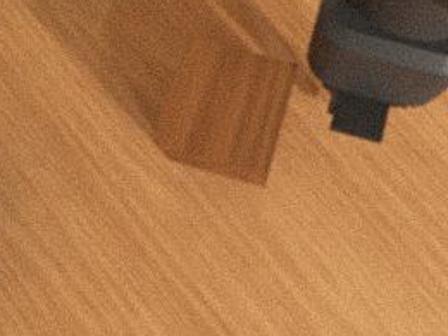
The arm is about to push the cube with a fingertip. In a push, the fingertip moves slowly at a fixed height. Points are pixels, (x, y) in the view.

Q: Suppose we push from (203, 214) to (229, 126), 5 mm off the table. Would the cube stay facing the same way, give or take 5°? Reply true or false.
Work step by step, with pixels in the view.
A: In the view, it goes mostly up.
The center of mass is at (229, 116). Projected to the push's height, it's at (231, 126).
The push's line passes through the center of mass.
Pushing up, through the center of mass, slides it with almost no turn.
Answer: true
